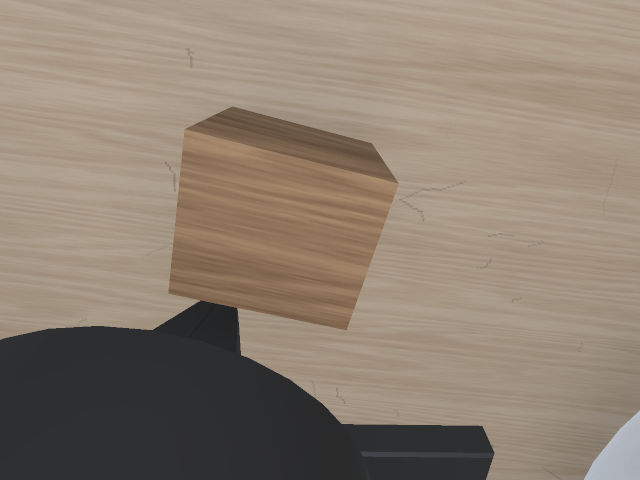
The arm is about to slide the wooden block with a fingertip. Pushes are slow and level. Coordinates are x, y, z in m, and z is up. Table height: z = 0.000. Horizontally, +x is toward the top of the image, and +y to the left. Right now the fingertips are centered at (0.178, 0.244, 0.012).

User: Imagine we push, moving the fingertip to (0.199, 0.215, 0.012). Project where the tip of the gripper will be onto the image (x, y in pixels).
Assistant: (324, 249)

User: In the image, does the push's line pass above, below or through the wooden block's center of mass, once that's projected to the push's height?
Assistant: Below it

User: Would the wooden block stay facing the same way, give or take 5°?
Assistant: No.
